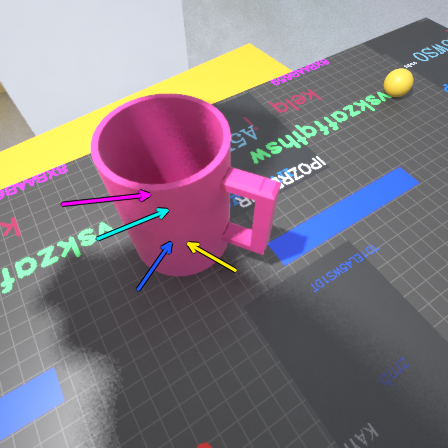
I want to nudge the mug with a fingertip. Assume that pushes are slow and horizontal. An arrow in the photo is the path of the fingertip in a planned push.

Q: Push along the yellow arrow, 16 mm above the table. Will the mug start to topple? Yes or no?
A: No
